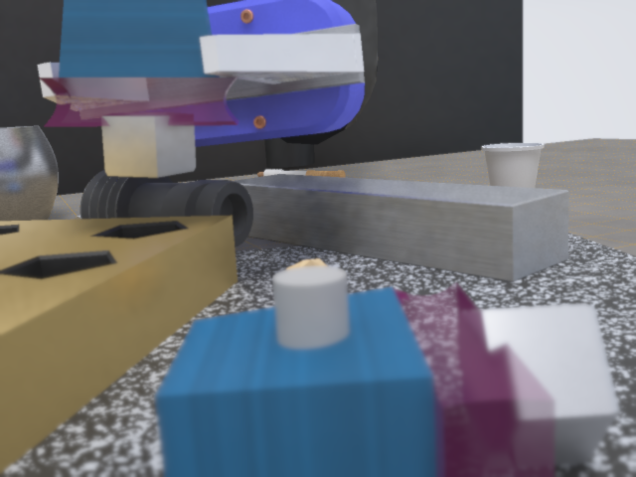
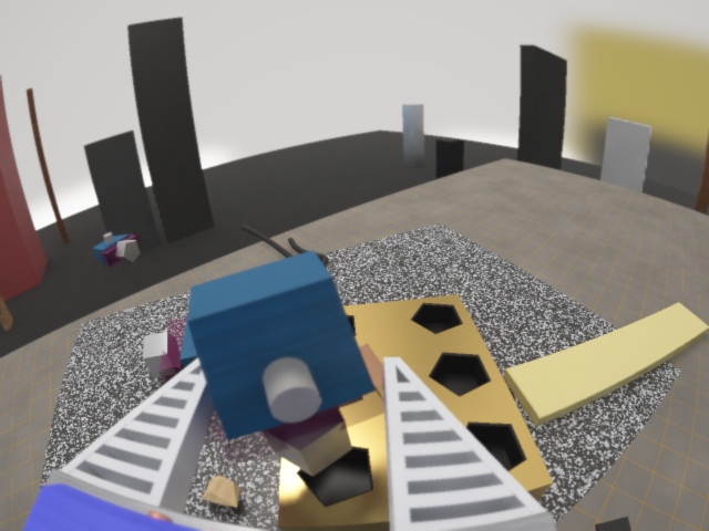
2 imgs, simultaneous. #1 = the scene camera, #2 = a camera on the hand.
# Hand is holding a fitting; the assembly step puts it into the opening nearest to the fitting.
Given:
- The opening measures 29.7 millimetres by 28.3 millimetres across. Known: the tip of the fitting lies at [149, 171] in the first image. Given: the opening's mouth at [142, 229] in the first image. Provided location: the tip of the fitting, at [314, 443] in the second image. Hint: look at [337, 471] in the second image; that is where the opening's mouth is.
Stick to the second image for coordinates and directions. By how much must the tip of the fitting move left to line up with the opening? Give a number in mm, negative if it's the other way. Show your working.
Tip at [314, 443], opening at [337, 471]
Gap along the axis ≈ 19.4 mm
Pushed straight in, it lands at [321, 467]
Its miss has a component of 13.6 px left
Scale that way ≈ 2.47 px/mm
Offset = 13.6 / 2.47 = 5.5 mm
So: -5.5

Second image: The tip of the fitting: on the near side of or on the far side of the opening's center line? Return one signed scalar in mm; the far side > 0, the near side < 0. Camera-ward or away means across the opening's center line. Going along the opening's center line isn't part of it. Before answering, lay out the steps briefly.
The second image: tip at [314, 443], opening at [337, 471]
The first image: tip at [149, 171], opening at [142, 229]
Let g be the gap along the axis, d the offset away from the second image's camera, and s the offset to the right in the second image
s ≈ -5.5 mm
In the second image it looks 12.2 mm out along the axis: 0.47 g + 0.88 d + 0.04 s = 12.2
In the first image it looks 18.3 mm out along the axis: 0.99 g - 0.16 d + 0.04 s = 18.3
Solving: g = 19.3 mm, d = 3.8 mm
So: 3.8

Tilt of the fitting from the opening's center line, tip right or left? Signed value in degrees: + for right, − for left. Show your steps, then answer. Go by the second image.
Tip at [314, 443]
50 mm back along its center line: [274, 341]
If it were straight, that would be at [286, 343]
The difference has a component of 11.0 px left
At about 3.67 px/mm, that's 11.0 / 3.67 = 3.0 mm
Its top leans asin(3.0 / 50) = 3° that way, so its tip points right
So: 3

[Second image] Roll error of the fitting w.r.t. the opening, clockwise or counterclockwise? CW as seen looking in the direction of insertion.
counterclockwise

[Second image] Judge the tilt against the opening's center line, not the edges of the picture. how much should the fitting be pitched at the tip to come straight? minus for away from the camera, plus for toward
-2°

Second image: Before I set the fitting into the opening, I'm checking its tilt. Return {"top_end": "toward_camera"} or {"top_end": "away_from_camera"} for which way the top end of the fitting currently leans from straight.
{"top_end": "away_from_camera"}

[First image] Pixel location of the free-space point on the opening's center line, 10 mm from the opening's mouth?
[138, 199]

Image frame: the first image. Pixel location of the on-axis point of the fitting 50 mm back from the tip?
[139, 8]

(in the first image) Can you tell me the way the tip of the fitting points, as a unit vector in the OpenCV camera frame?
[0.00, 0.97, 0.23]

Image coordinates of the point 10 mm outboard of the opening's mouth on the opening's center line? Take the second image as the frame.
[334, 459]

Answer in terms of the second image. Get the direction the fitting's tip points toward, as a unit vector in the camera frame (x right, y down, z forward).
[0.13, 0.87, 0.47]

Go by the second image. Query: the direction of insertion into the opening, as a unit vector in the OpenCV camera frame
[0.06, 0.87, 0.49]

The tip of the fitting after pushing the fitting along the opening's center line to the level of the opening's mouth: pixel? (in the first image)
[156, 230]
